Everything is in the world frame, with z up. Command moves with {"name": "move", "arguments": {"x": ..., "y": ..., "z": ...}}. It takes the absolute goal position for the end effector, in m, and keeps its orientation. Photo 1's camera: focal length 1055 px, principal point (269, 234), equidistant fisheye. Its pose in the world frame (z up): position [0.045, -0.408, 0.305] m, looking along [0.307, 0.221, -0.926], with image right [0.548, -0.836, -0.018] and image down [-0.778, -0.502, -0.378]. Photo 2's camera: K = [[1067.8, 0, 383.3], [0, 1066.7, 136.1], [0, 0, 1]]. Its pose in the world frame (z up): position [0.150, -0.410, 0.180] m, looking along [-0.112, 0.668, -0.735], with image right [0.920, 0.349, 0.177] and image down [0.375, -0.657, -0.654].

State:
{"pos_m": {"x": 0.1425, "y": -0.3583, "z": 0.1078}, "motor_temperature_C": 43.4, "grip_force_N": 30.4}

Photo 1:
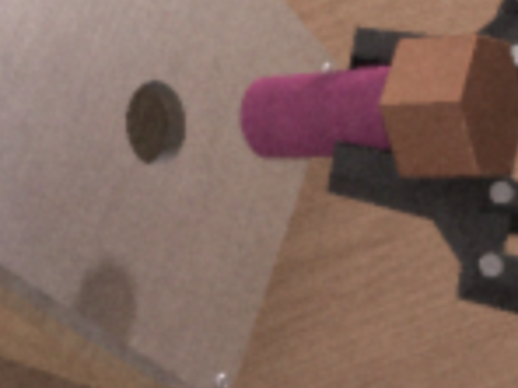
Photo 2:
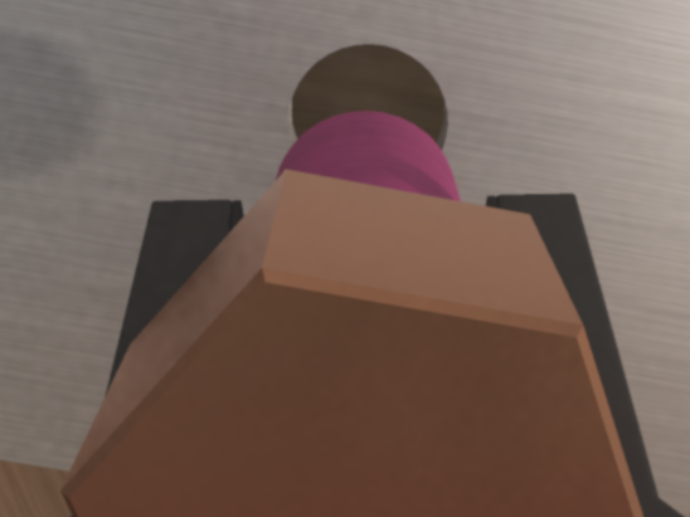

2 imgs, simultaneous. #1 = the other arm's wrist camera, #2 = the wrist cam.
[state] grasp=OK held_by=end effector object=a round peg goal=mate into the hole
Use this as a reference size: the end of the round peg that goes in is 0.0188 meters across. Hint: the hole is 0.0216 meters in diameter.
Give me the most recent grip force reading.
30.4 N
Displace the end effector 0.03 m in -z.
{"name": "move", "arguments": {"x": 0.1425, "y": -0.3583, "z": 0.0778}}
